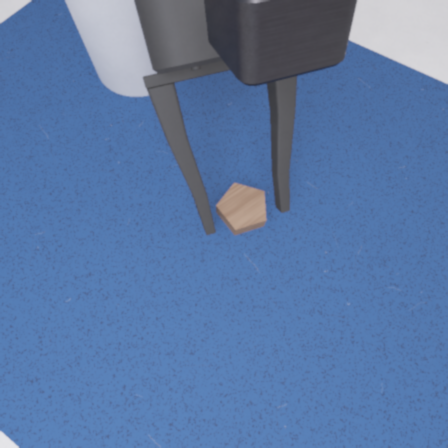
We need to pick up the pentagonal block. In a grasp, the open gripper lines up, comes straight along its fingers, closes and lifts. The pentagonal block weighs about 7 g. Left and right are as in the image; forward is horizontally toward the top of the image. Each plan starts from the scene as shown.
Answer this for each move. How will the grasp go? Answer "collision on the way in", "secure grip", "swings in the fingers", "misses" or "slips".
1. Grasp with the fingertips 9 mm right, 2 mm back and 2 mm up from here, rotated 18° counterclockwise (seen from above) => slips
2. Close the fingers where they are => secure grip
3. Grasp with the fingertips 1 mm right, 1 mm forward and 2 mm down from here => secure grip
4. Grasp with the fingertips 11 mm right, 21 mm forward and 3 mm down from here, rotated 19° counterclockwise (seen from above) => collision on the way in
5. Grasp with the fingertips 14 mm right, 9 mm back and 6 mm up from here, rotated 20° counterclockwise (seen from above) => misses
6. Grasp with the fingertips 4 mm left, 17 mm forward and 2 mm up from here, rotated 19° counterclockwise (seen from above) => slips
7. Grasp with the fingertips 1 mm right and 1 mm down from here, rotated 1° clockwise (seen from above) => secure grip
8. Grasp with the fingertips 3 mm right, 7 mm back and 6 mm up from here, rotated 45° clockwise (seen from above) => misses
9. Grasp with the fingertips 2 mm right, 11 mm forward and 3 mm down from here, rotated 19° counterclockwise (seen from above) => secure grip
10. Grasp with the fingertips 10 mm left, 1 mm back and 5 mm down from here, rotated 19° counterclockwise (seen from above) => collision on the way in
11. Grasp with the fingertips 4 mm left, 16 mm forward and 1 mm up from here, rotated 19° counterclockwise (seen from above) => slips
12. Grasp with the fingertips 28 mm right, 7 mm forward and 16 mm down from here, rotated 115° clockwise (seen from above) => collision on the way in
